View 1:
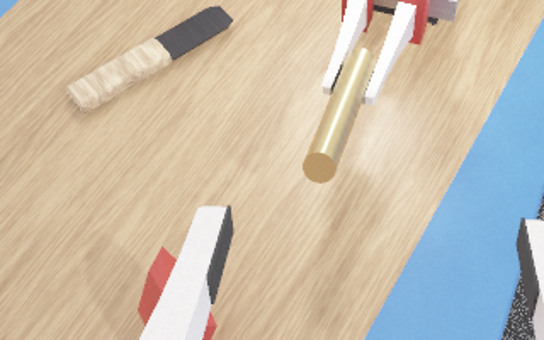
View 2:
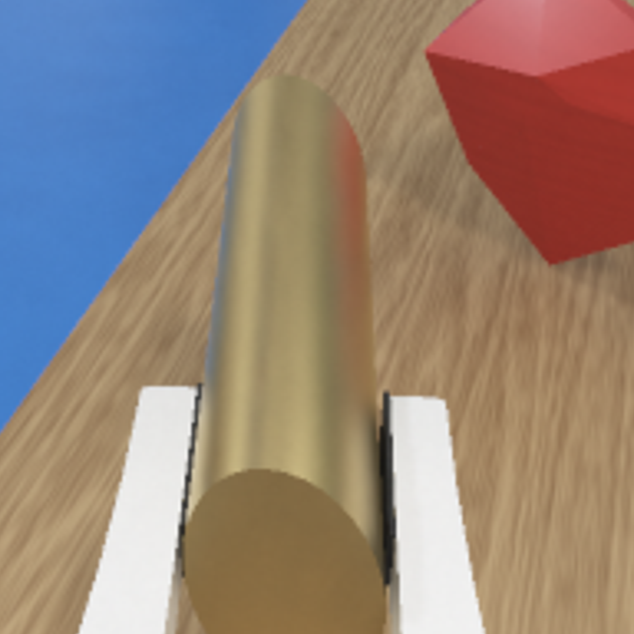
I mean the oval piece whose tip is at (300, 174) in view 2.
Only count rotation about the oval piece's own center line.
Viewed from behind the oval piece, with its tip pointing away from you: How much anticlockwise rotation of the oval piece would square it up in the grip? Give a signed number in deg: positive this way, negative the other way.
-14

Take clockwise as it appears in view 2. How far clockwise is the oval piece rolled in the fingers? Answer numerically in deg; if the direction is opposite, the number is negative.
-14

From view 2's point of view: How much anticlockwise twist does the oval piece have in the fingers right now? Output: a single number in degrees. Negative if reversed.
14

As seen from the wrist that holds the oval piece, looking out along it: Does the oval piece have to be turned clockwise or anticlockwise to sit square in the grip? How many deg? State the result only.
14° clockwise
